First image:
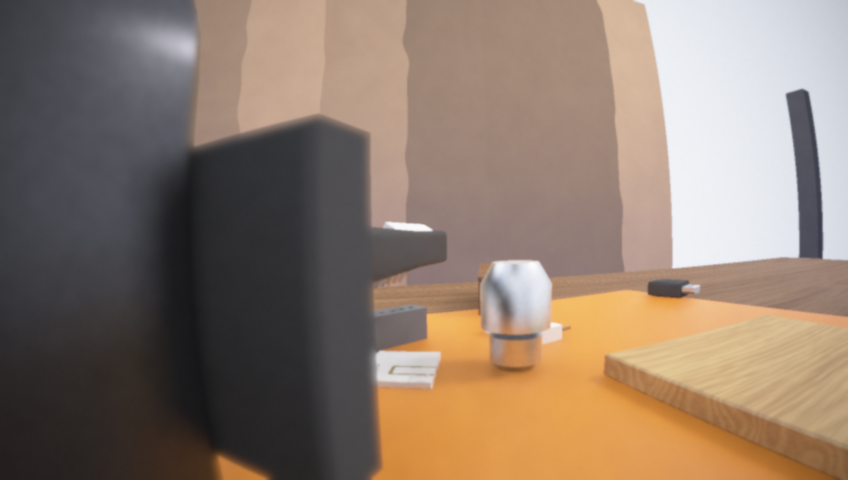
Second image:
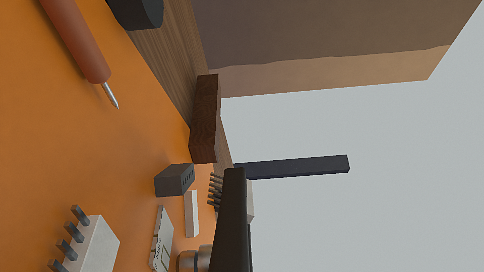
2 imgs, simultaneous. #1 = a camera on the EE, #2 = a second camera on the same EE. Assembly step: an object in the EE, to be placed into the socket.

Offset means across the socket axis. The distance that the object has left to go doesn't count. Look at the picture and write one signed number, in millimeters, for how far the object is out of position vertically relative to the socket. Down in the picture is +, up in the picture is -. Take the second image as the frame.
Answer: +5.9 mm
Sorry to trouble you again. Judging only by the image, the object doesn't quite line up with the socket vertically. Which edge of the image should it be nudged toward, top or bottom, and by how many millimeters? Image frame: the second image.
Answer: Top, 5.9 mm
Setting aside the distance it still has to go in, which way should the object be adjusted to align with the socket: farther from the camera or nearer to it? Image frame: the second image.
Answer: Farther
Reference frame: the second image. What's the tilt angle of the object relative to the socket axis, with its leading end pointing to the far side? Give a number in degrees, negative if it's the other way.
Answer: -18.6
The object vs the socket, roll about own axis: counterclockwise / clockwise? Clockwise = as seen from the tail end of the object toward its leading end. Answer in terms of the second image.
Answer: counterclockwise
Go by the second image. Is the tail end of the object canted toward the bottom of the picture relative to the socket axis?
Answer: yes
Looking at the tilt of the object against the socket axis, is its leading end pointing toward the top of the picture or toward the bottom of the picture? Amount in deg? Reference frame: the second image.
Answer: up, 23.2 deg
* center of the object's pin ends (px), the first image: [384, 285]
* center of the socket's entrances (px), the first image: [386, 311]
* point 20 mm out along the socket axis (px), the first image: [385, 262]
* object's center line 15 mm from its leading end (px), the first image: [400, 251]
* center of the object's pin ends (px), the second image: [209, 186]
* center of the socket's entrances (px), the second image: [188, 177]
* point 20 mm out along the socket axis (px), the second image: [224, 174]
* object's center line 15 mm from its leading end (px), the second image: [234, 195]
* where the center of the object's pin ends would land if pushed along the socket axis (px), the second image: [187, 188]
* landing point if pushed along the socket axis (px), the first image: [385, 314]
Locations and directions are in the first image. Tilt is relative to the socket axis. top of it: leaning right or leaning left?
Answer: right
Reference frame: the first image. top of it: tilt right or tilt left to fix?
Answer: left
